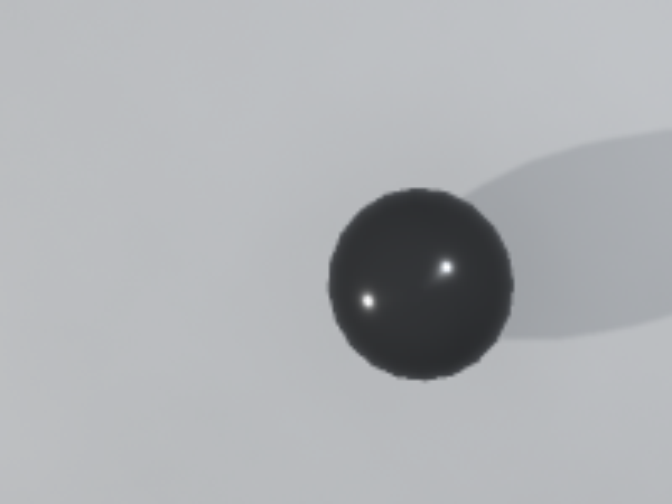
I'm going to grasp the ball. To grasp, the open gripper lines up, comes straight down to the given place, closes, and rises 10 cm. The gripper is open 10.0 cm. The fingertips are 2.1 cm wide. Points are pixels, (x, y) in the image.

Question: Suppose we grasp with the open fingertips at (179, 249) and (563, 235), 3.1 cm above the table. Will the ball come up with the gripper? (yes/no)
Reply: yes
